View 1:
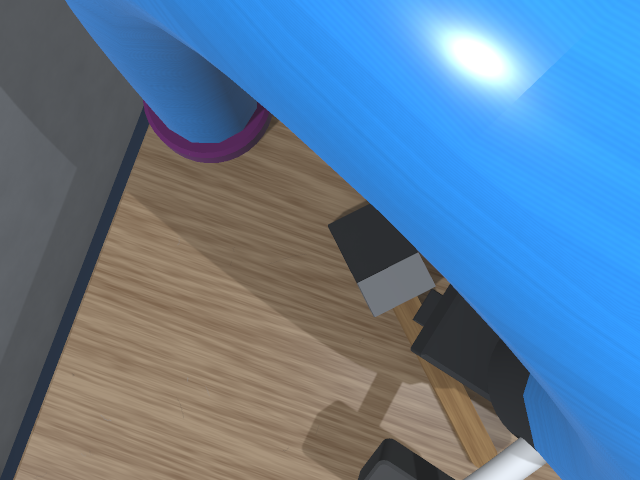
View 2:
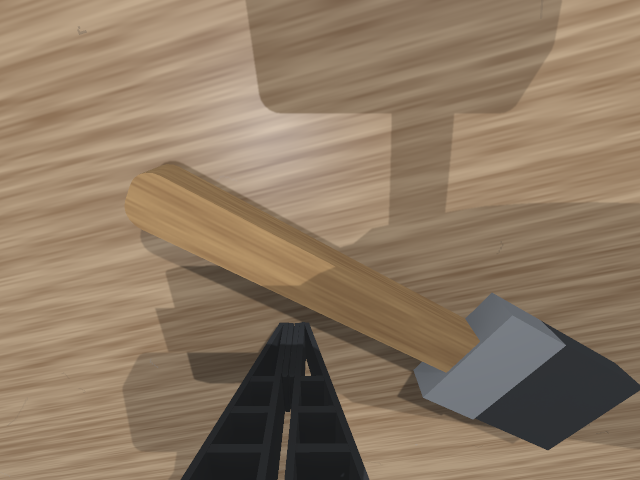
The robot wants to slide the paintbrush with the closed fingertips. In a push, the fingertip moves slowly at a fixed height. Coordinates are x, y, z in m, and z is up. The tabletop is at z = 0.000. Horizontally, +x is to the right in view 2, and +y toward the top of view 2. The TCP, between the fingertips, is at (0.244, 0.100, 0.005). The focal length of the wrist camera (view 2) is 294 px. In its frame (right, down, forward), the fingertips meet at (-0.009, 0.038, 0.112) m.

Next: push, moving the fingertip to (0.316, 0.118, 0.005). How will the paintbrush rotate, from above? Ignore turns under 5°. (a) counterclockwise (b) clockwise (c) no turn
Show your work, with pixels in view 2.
The push goes from (295, 339) to (498, 300).
In view 2, it goes mostly right.
The center of mass is at (447, 341).
The push's line passes above the center of mass.
Pushing right, above the center of mass, turns it clockwise.
Answer: b
